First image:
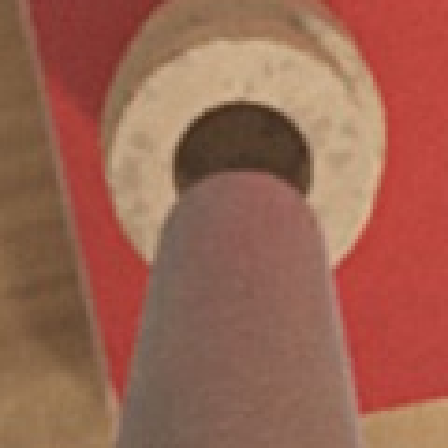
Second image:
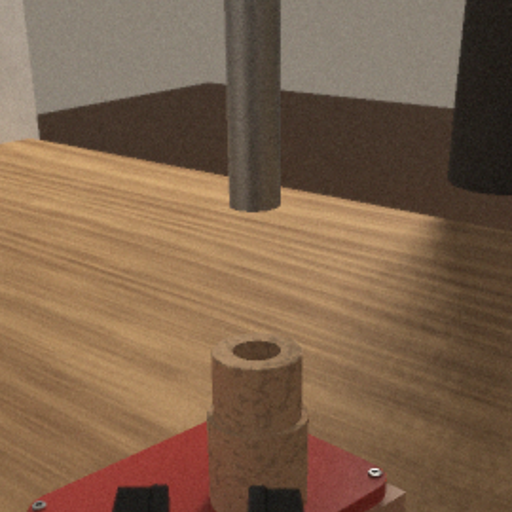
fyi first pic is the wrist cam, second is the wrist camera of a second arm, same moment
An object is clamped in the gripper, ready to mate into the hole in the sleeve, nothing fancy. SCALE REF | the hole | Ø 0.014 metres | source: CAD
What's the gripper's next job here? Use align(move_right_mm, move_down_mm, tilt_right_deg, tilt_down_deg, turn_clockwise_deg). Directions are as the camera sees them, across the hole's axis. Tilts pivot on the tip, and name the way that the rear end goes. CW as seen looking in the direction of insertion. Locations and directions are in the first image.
align(0.0, 0.0, 0, 0, 0)
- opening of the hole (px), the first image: (242, 170)
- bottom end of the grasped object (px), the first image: (241, 255)
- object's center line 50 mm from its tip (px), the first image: (239, 430)
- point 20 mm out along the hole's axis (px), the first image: (242, 206)
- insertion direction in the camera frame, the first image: [0.00, -0.22, 0.98]
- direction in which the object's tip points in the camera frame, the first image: [0.00, -0.22, 0.98]
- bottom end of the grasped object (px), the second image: (254, 205)
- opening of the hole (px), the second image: (256, 350)
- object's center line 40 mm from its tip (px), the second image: (252, 42)
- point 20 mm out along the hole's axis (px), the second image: (255, 284)
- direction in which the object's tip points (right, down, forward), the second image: [0.04, 0.88, 0.47]
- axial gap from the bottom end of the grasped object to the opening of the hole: 0.042 m
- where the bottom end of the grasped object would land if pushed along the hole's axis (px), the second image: (256, 350)
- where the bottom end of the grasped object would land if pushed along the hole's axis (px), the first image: (242, 170)
